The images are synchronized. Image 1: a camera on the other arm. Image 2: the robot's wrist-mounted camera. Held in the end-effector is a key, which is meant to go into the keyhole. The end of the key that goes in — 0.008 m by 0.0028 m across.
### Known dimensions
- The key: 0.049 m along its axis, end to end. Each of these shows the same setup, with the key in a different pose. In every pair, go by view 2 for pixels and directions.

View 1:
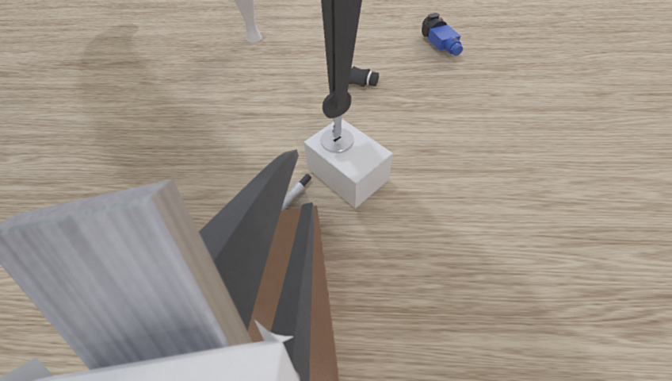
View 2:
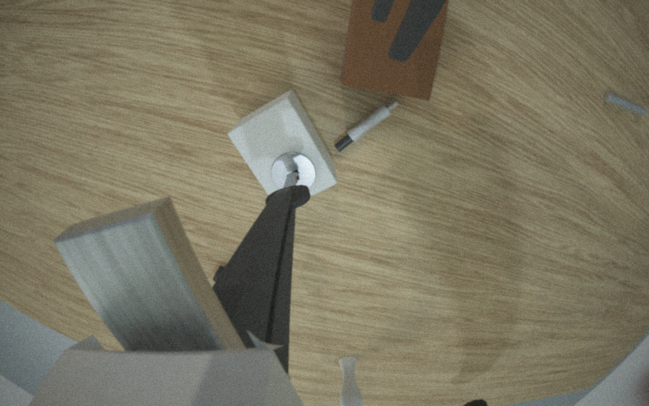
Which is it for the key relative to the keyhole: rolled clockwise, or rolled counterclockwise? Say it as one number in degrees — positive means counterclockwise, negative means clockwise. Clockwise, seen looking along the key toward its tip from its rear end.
-15
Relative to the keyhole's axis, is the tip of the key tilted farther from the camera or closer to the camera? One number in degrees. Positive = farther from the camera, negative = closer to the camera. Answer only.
4
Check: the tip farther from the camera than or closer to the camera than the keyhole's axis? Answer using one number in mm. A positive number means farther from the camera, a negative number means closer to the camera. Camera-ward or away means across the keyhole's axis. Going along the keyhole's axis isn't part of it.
-2.0

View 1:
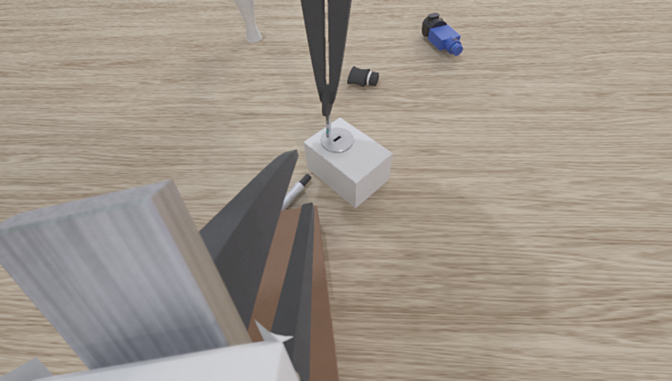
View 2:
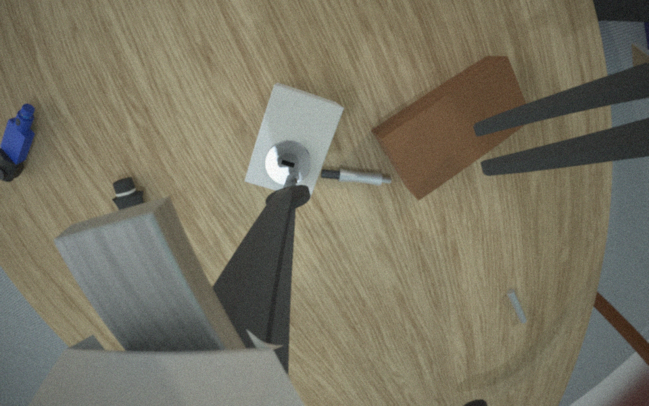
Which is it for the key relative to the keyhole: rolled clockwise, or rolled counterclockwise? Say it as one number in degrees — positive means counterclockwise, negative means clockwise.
33
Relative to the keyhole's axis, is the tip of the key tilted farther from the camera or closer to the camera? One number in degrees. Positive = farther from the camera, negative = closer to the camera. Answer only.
0
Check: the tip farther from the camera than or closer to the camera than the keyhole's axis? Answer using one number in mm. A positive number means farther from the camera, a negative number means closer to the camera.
6.6

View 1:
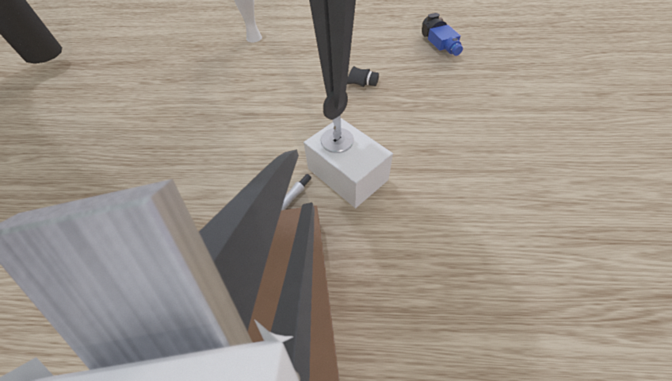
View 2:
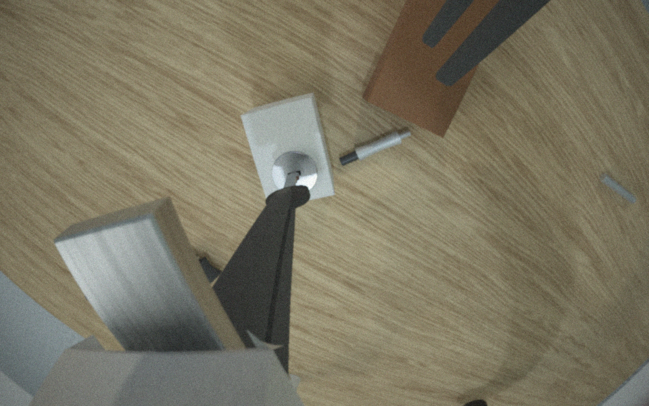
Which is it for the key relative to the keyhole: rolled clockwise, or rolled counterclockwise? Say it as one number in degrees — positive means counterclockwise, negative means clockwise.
0
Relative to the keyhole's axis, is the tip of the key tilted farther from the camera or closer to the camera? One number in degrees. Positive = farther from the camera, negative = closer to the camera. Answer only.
0
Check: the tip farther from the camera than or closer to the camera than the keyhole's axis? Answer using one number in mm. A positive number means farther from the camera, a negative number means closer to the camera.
0.0

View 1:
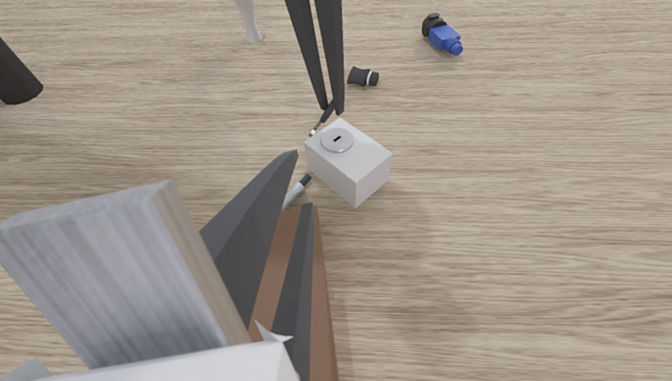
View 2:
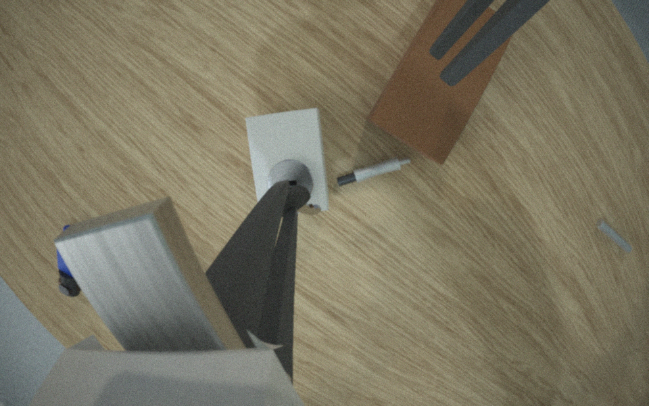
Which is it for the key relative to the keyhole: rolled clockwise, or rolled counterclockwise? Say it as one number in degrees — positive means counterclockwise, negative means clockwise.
30
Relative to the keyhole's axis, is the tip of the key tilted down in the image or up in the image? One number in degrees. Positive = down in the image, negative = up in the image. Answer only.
22
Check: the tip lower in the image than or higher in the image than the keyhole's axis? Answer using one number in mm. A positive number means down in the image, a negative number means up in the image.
17.8

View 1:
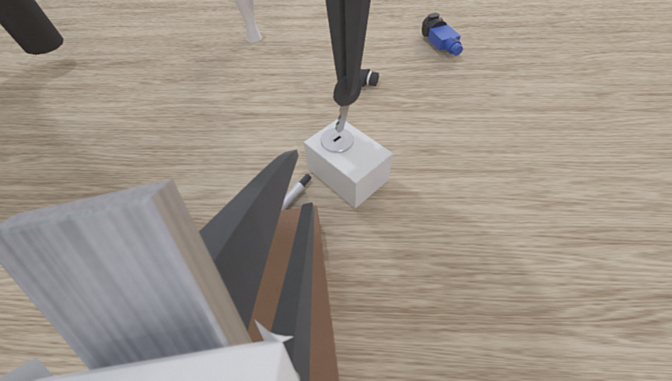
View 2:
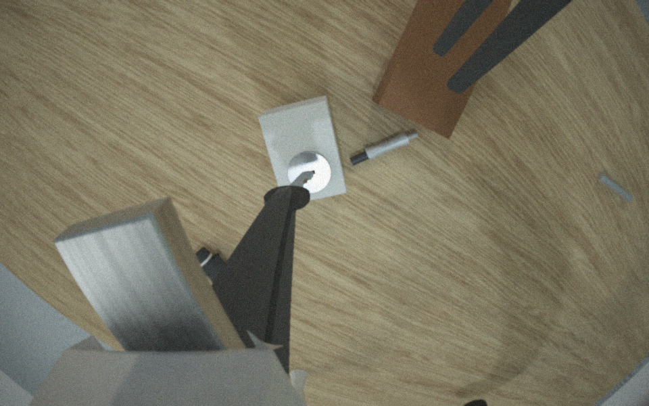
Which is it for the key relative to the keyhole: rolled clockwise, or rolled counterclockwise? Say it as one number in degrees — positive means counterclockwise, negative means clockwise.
-11
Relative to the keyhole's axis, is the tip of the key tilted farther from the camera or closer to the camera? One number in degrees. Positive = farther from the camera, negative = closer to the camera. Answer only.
-5
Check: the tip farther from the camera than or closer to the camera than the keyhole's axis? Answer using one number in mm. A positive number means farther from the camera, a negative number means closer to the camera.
-4.9
